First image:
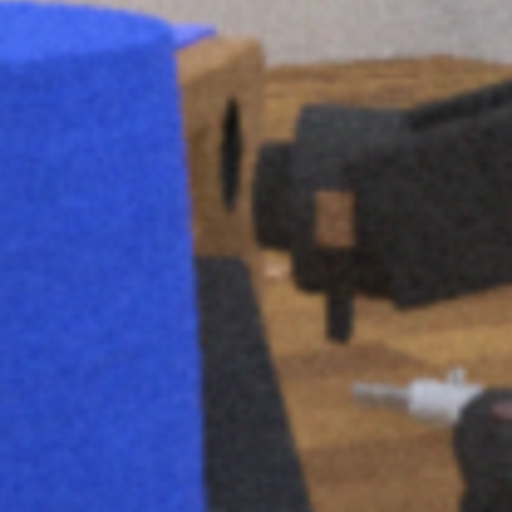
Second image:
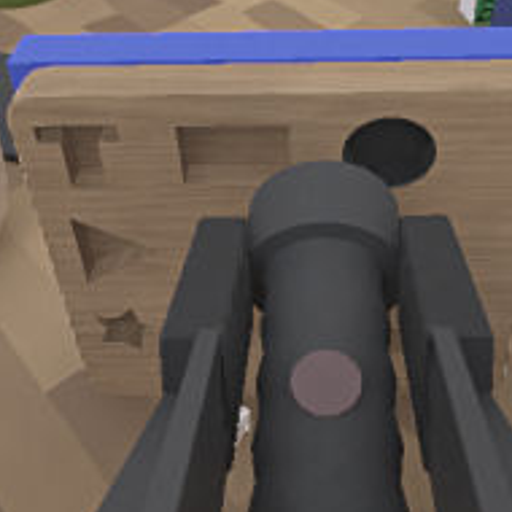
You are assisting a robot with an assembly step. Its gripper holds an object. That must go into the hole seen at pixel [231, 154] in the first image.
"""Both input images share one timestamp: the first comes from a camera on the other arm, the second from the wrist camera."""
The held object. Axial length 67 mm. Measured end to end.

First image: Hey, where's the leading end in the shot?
[261, 195]
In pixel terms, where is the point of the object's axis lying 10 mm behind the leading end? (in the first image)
[325, 198]
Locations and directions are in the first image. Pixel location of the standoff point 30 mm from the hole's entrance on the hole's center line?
[416, 164]
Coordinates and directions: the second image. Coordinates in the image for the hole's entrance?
[389, 154]
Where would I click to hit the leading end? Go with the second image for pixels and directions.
[323, 193]
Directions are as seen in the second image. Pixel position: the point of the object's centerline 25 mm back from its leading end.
[324, 295]
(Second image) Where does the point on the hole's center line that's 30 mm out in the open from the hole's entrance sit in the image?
[404, 269]
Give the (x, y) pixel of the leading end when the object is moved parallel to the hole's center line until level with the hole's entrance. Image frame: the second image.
[322, 168]
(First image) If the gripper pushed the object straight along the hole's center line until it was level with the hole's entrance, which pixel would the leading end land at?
[214, 192]
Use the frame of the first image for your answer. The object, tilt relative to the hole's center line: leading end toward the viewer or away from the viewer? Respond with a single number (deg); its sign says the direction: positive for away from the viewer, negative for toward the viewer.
0
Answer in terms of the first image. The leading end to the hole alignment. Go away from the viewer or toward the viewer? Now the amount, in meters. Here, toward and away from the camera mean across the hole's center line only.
away, 0.0129 m
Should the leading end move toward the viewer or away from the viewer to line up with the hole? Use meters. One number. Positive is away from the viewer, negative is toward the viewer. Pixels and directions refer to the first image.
0.0129
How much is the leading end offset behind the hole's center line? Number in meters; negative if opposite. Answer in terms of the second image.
0.0028
